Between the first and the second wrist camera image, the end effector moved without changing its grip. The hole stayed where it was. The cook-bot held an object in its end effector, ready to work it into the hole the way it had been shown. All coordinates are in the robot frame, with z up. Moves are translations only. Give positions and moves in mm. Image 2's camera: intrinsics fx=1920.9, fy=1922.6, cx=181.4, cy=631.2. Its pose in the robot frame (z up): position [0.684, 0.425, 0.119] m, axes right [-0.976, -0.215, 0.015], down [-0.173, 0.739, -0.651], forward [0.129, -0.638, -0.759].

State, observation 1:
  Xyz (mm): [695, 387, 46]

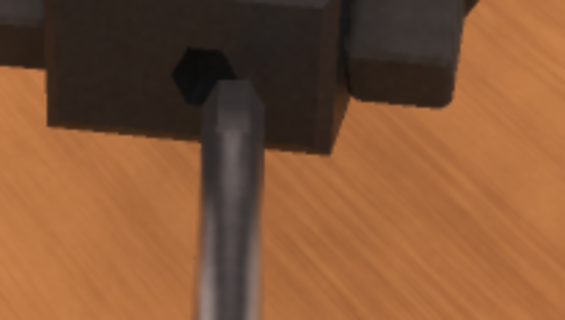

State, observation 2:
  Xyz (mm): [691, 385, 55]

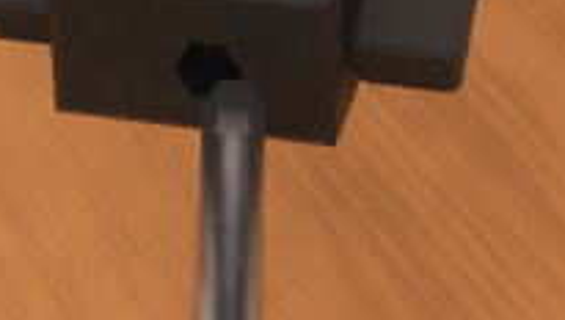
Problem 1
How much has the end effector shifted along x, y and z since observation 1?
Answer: [-4, -2, 9]
